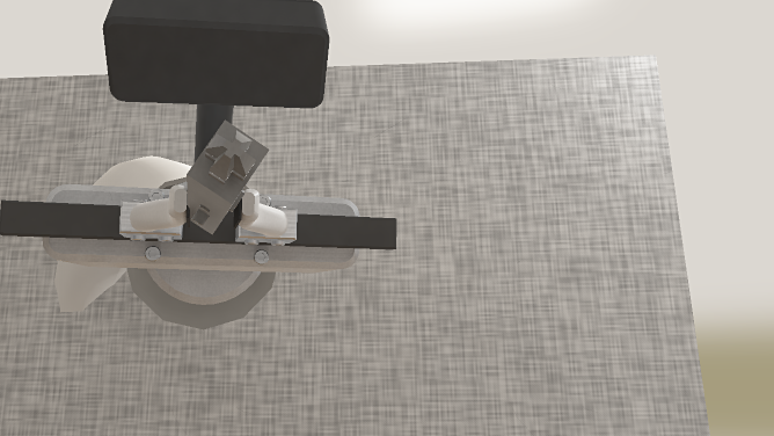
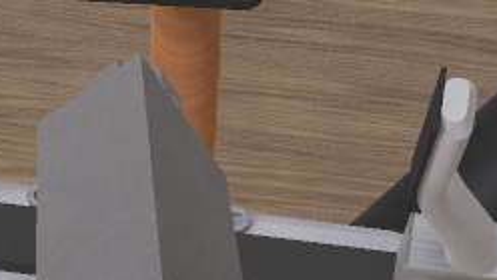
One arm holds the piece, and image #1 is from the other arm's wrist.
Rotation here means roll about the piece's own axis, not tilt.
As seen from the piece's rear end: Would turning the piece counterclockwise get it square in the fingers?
No
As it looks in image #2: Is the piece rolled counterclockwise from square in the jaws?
Yes
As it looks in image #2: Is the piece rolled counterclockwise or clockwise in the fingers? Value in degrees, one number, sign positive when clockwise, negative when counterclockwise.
-31
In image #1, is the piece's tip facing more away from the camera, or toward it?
Toward
